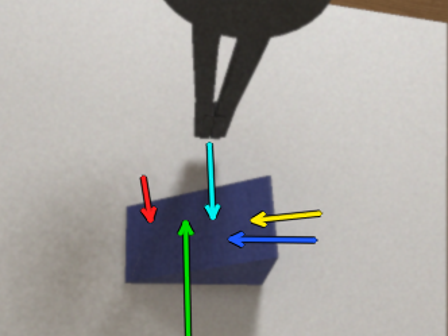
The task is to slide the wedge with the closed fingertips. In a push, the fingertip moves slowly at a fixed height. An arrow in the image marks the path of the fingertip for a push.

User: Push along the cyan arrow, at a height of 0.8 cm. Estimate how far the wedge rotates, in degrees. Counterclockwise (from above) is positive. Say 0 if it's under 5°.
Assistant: 0

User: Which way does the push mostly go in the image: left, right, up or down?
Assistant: down

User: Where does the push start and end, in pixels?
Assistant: From (209, 144) to (212, 217)
